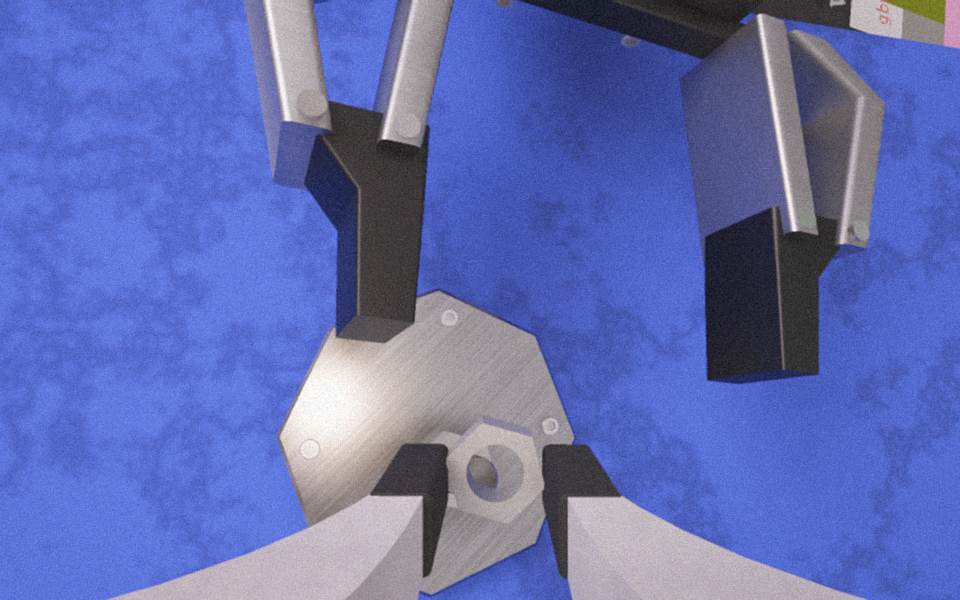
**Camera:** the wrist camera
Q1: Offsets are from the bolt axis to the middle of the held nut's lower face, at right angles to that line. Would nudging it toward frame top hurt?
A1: Yes

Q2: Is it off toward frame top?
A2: Yes

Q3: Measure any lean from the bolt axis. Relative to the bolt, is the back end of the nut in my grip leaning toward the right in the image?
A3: No

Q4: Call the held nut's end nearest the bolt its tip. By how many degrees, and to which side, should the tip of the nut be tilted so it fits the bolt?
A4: 15° to the left

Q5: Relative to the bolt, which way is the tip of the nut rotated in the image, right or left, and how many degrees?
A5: Right, 15 degrees

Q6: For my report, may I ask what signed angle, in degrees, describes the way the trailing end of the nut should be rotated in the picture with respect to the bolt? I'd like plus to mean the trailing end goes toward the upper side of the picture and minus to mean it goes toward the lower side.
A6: +9°

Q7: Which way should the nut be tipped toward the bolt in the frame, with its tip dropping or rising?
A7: dropping

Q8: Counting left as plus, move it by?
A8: 1 mm

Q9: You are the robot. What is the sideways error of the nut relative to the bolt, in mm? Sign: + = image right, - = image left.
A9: +1 mm

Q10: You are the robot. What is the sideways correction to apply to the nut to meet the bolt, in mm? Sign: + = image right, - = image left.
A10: -1 mm
